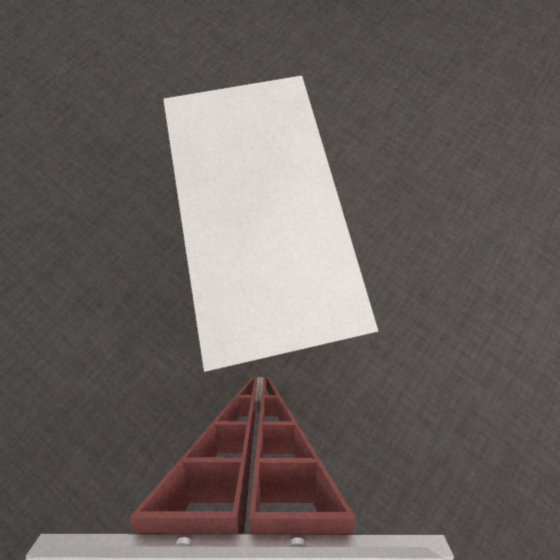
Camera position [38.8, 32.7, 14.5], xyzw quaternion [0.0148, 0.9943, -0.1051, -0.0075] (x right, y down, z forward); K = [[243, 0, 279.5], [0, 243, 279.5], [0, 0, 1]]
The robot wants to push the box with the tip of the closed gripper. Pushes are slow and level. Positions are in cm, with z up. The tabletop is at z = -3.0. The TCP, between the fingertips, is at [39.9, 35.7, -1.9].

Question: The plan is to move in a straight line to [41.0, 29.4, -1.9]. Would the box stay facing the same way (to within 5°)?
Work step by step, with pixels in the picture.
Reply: The push goes from [260, 382] to [243, 284].
In the picture, it goes mostly up.
The center of mass is at [263, 229]. Projected to the push's height, it's at [265, 242].
The push's line passes left of the center of mass.
Pushing up, left of the center of mass, turns it clockwise.
Answer: No

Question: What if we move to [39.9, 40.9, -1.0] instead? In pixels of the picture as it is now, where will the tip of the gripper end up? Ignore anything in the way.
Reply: [260, 484]

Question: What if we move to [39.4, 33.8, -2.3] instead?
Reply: [268, 349]

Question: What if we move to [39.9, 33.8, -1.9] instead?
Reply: [260, 351]
